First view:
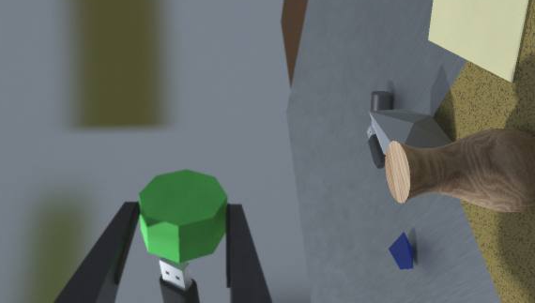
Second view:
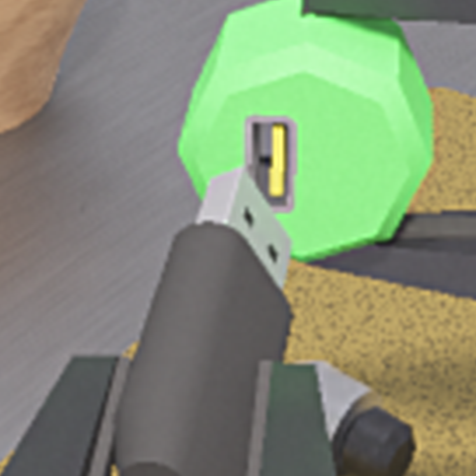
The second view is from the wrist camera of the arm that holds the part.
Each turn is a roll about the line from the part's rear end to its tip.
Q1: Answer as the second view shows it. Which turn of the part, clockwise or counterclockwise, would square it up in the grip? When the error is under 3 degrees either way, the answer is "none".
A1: clockwise

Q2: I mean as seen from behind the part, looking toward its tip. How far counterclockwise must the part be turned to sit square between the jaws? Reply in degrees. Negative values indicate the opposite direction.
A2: -31

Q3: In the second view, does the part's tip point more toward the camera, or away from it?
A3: away

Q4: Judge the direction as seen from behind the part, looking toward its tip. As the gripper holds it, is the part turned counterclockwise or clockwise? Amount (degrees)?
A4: counterclockwise, 31 degrees
